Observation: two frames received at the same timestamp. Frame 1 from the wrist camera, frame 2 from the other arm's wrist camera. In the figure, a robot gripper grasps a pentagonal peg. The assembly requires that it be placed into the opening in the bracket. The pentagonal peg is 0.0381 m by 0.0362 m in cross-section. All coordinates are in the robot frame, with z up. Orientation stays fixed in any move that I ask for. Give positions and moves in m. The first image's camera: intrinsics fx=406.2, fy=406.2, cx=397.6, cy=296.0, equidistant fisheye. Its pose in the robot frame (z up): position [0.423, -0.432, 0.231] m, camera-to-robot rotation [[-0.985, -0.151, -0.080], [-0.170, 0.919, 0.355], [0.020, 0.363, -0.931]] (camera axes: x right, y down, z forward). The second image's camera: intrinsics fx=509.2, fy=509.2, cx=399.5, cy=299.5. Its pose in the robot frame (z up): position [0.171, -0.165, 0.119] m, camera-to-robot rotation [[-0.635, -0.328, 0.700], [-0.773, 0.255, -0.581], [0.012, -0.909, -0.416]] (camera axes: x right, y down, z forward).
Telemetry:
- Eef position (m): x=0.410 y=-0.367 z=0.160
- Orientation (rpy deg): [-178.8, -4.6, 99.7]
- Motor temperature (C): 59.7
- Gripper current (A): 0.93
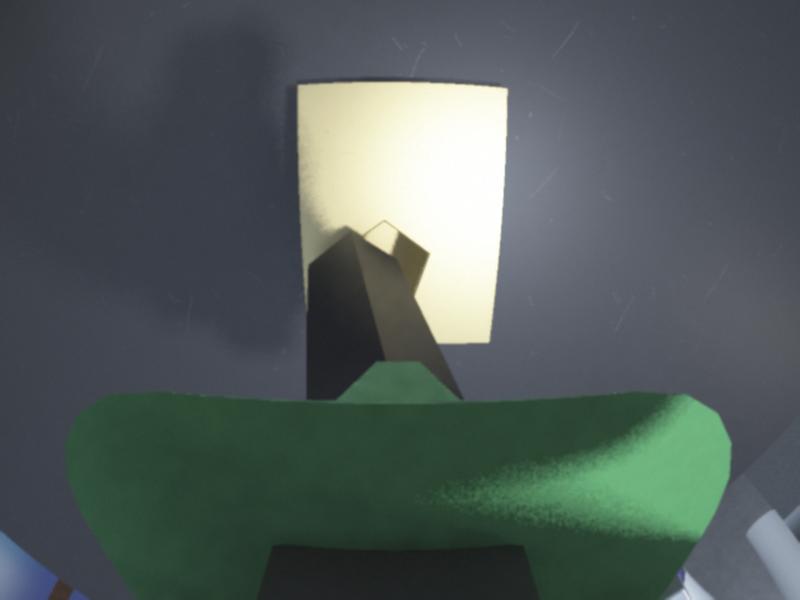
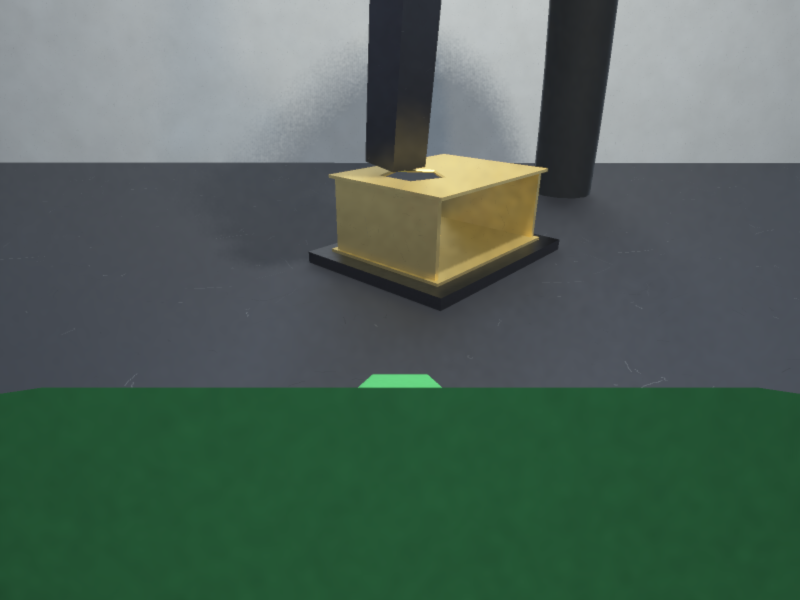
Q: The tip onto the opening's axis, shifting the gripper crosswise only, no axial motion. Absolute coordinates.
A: x=0.397 y=-0.370 z=0.160

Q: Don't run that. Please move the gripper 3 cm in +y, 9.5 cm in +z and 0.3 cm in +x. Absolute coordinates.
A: x=0.413 y=-0.337 z=0.255
